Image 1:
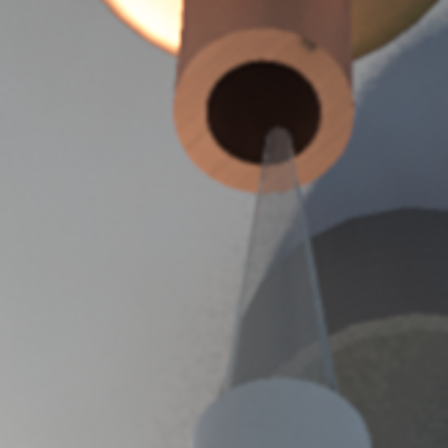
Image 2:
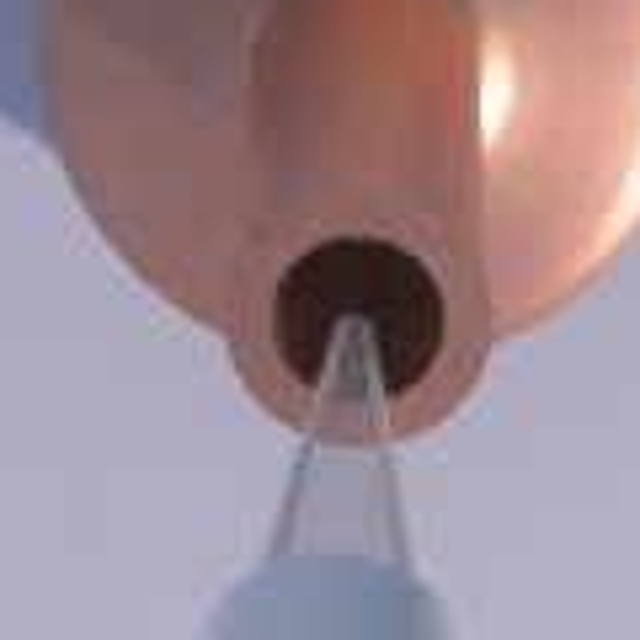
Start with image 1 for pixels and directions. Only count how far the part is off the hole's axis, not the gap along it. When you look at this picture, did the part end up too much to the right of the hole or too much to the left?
right

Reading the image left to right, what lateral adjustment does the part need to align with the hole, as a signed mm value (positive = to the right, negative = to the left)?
-2 mm

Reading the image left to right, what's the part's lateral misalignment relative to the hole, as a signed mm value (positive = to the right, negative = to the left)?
+2 mm
